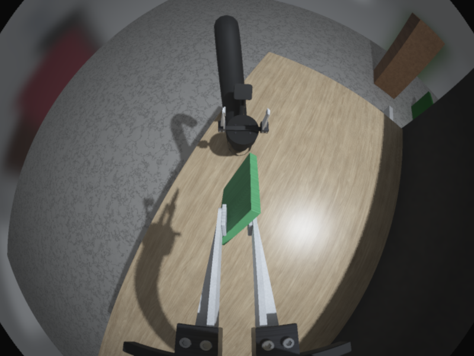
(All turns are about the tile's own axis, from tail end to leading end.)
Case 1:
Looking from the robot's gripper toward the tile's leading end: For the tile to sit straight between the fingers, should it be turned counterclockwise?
yes
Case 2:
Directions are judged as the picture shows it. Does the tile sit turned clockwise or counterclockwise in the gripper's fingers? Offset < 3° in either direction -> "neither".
clockwise
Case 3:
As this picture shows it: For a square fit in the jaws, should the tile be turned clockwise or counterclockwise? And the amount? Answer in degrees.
counterclockwise, 29°
